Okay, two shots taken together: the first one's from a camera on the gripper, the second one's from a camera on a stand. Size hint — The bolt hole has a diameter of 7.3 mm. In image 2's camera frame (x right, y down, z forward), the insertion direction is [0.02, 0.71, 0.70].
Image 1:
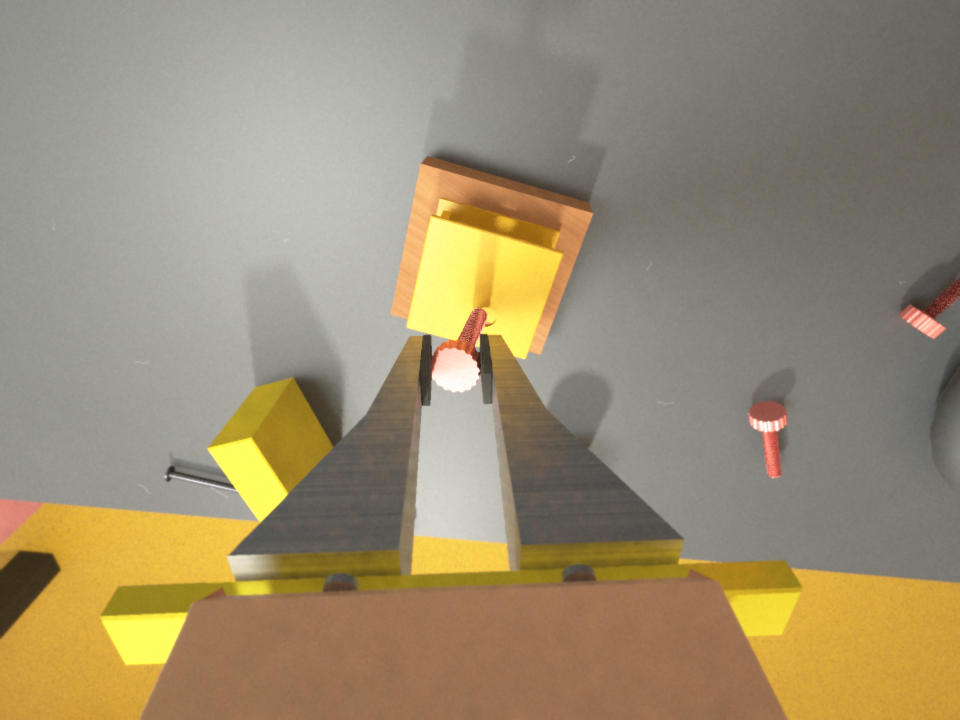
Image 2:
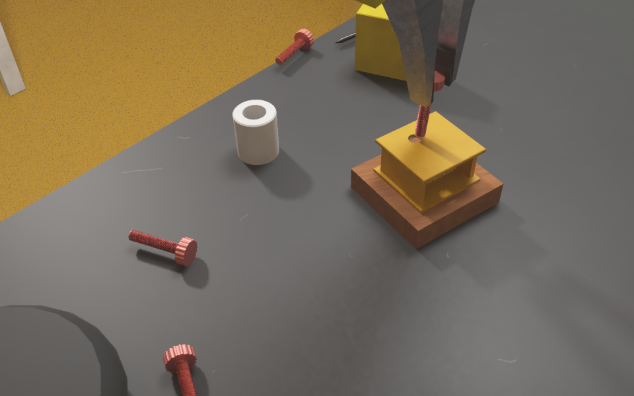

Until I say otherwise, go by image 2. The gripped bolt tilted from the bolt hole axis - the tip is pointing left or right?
Left
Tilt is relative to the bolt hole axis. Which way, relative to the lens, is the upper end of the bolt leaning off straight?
Away from the lens
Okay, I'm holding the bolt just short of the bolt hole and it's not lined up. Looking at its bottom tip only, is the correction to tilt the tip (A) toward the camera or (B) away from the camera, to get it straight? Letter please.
B
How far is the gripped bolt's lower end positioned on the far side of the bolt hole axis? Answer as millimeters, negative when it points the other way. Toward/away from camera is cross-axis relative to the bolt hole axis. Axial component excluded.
1.0
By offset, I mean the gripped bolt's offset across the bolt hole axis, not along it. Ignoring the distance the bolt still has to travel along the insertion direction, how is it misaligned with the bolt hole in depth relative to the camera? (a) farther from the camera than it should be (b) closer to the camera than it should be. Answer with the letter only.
a
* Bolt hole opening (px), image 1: [485, 317]
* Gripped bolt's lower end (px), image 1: [479, 315]
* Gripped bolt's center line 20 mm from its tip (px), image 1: [466, 343]
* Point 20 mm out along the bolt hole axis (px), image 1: [482, 345]
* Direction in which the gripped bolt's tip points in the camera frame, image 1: [0.19, -0.50, 0.85]
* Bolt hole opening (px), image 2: [414, 138]
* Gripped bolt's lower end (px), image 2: [419, 134]
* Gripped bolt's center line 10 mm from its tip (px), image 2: [422, 118]
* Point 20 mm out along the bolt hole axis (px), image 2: [417, 108]
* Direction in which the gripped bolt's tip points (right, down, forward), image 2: [-0.06, 0.77, 0.63]
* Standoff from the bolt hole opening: 2.2 mm
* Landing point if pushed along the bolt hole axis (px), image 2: [419, 137]
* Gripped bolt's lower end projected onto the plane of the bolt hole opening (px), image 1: [479, 312]
